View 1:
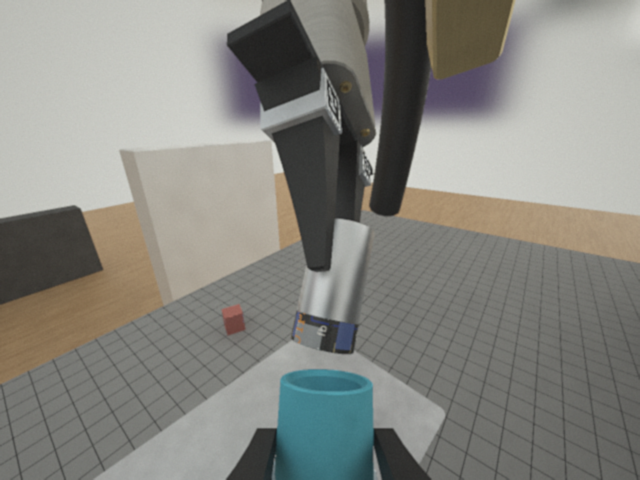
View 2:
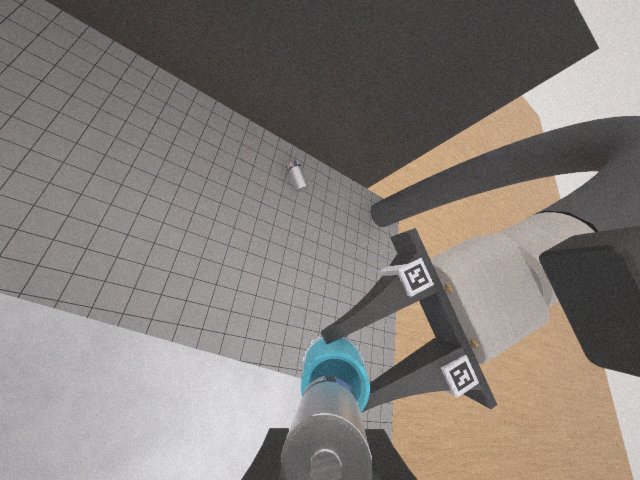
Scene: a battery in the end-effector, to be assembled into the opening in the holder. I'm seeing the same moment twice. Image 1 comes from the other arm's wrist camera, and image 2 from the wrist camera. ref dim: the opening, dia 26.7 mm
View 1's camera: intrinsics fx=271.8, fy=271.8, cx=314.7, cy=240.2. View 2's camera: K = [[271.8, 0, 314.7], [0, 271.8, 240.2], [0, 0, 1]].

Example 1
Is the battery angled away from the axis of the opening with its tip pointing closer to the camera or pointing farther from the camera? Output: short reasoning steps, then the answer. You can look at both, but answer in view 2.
If it were straight, the battery would be seen about 26° from end-on
It's seen about 17° from end-on
Its tail end leans 26 - 17 = 9° closer to the camera, so its tip points farther from the camera
Answer: Farther
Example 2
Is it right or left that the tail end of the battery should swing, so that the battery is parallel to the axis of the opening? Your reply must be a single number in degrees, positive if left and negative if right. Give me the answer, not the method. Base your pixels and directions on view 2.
-2
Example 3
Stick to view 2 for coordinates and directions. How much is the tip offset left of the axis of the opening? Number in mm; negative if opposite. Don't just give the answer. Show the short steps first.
Tip at [329, 406], opening at [335, 387]
Gap along the axis ≈ 11.4 mm
Pushed straight in, it lands at [328, 395]
Its miss has a component of 6.7 px left
Scale that way ≈ 2.01 px/mm
Offset = 6.7 / 2.01 = 3.3 mm
Answer: 3.3
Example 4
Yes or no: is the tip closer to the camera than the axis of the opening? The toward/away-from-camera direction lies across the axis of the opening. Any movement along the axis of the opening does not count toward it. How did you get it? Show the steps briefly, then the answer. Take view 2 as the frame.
View 2: tip at [329, 406], opening at [335, 387]
View 1: tip at [321, 345], opening at [326, 379]
Let g be the gap along the axis, d the offset away from view 2's camera, and s the offset to the right in view 2
s ≈ -3.3 mm
In view 2 it looks 7.4 mm out along the axis: 0.4 g + 0.92 d + 0.03 s = 7.4
In view 1 it looks 12.0 mm out along the axis: 0.97 g + 0.07 d - 0.22 s = 12.0
Solving: g = 11.4 mm, d = 3.2 mm
Answer: No
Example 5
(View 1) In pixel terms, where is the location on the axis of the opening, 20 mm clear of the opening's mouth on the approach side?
[327, 323]
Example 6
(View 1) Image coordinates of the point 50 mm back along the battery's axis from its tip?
[345, 227]
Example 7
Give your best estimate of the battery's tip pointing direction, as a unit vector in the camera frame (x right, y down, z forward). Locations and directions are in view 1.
[-0.21, 0.96, -0.20]
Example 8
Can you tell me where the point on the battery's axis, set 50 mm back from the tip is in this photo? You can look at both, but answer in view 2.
[325, 466]
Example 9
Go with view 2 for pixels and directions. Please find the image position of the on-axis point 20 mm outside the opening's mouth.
[337, 408]
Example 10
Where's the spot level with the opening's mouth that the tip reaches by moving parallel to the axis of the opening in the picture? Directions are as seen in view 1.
[320, 376]
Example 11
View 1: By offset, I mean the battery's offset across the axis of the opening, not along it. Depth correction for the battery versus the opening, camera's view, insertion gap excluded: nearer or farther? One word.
nearer
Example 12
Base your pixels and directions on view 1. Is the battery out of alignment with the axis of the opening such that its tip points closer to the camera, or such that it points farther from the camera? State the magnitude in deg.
Farther, 1 degree
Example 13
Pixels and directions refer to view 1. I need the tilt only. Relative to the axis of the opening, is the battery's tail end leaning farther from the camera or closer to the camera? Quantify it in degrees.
Closer, 1 degree
